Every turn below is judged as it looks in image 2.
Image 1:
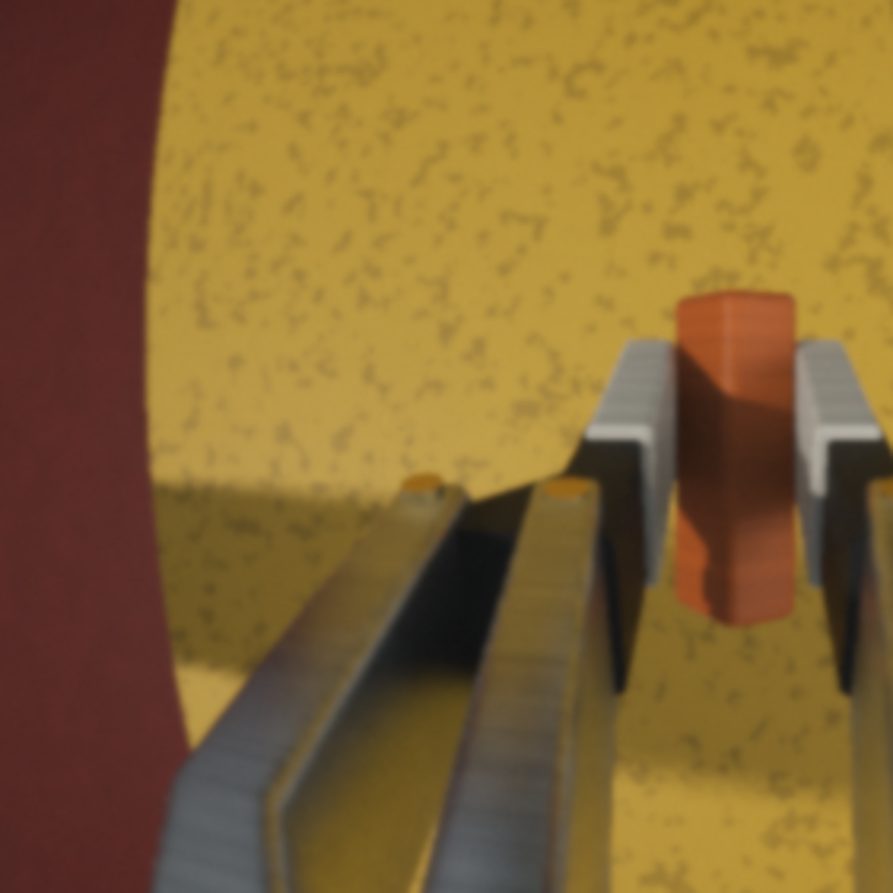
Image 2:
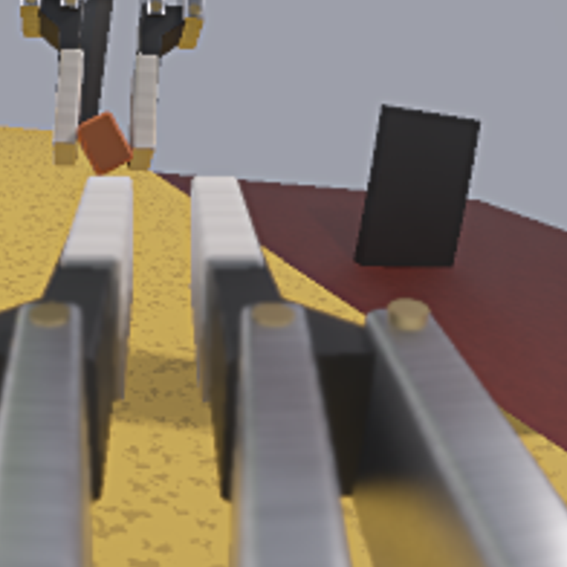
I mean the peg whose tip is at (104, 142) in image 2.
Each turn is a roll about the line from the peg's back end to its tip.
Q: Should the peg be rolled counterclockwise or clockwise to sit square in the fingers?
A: clockwise
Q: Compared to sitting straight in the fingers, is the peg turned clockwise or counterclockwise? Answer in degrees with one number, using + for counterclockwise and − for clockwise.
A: +31
